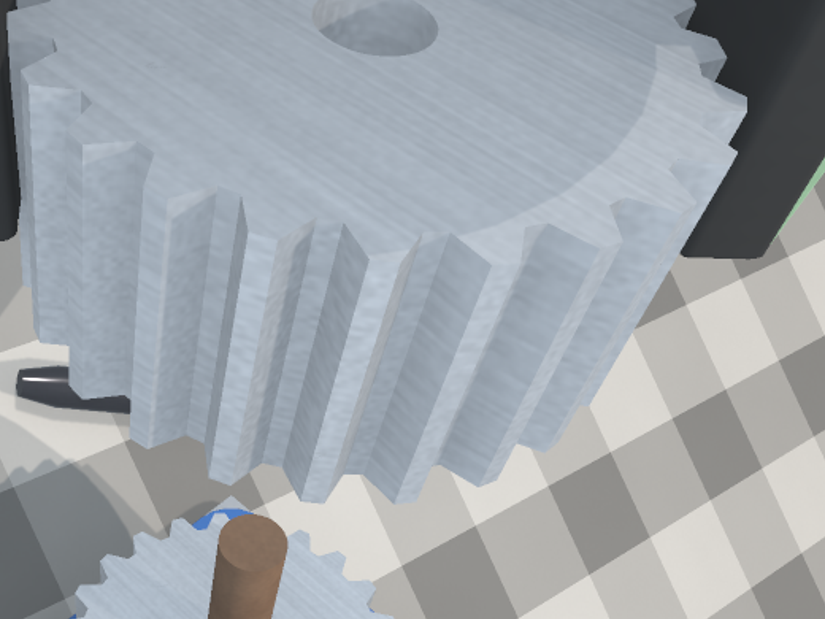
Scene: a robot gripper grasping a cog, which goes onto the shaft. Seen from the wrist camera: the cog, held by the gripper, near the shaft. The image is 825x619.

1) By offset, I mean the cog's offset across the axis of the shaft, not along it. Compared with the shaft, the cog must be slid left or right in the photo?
Left

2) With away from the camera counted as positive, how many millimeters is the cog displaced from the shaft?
-1.4 mm

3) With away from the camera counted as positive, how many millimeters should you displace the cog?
1.4 mm

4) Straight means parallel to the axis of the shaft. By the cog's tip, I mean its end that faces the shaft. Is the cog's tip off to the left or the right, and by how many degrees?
The left, 2°
